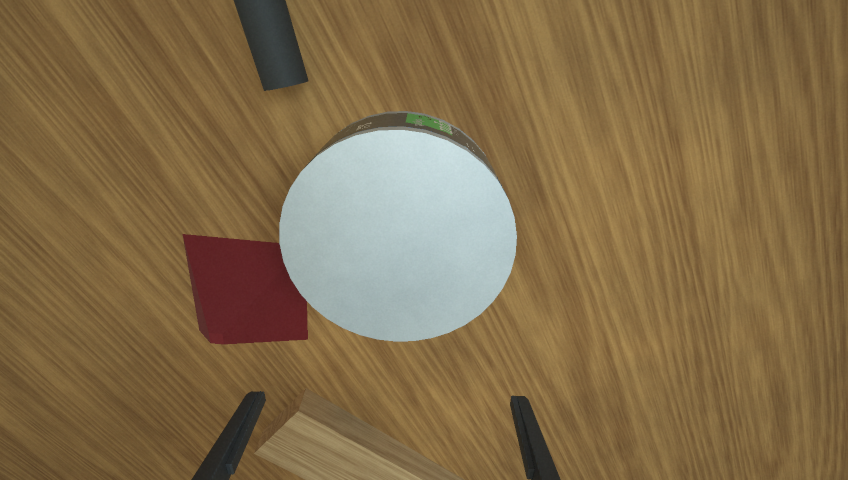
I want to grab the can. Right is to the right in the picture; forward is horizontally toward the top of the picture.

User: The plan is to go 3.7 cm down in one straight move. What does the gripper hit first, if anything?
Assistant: Nothing
